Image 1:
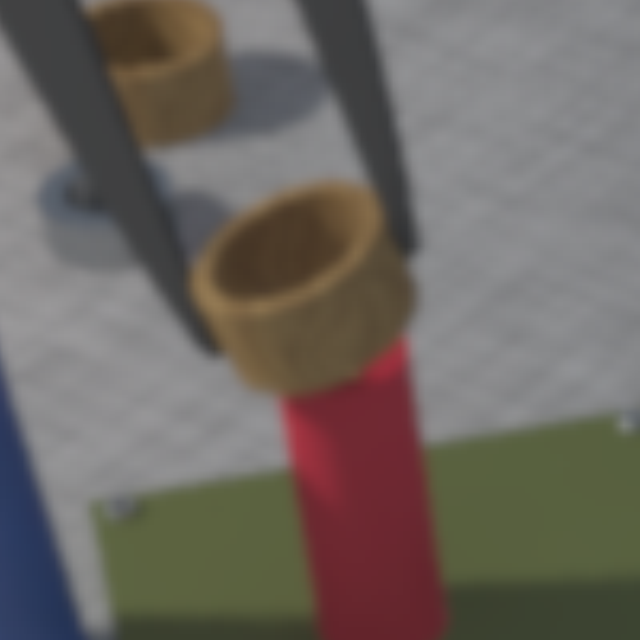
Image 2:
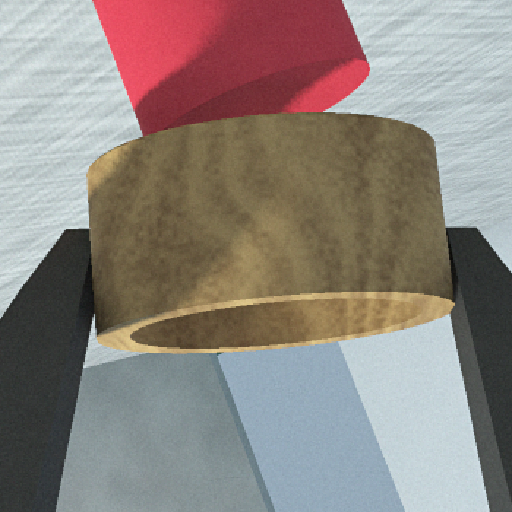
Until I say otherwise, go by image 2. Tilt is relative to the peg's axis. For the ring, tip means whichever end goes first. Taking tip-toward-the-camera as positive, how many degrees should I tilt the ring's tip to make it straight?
2 degrees
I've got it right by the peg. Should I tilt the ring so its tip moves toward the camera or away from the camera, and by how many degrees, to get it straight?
Tip toward the camera, 2°
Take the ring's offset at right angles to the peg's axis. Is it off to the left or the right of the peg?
left
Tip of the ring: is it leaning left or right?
Right.
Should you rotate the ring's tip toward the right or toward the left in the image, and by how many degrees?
Toward the left, 16°
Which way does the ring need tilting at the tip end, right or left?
Left
